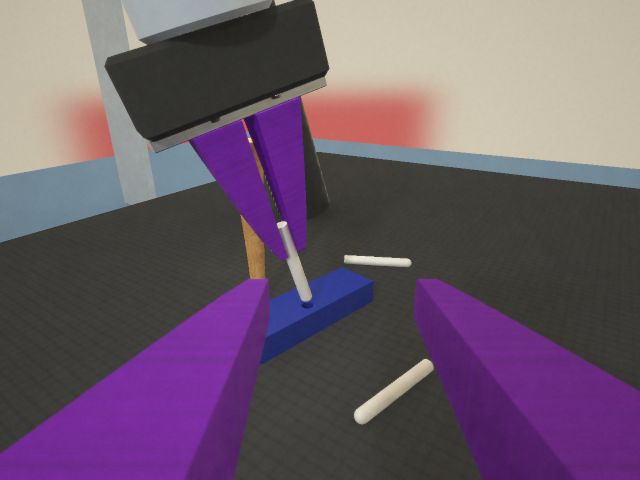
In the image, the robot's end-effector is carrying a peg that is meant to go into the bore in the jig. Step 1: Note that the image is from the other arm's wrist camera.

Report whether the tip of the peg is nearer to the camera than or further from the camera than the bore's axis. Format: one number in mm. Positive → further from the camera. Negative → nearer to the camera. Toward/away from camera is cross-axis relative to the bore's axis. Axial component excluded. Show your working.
Tip at (307,300), bore at (307,304)
Gap along the axis ≈ 4.6 mm
Pushed straight in, it lands at (307,305)
Its miss has a component of 1.2 px nearer to the camera
Scale that way ≈ 0.76 px/mm
Offset = 1.2 / 0.76 = 1.6 mm
So: -1.6
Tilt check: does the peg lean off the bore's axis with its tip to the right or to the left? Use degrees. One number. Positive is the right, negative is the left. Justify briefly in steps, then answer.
Tip at (307,300)
50 mm back along its center line: (286,241)
If it were straight, that would be at (305,234)
The difference has a component of 19.0 px to the left
At about 1.54 px/mm, that's 19.0 / 1.54 = 12.3 mm
Its tail end leans asin(12.3 / 50) = 14° that way, so its tip points to the right
So: 14
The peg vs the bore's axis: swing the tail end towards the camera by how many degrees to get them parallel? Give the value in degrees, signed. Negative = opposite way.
-8
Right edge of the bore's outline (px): (313,304)
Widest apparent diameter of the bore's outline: 12 px
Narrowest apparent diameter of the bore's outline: 6 px
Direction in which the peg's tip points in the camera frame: [0.25, 0.82, 0.51]
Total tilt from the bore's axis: 16 degrees
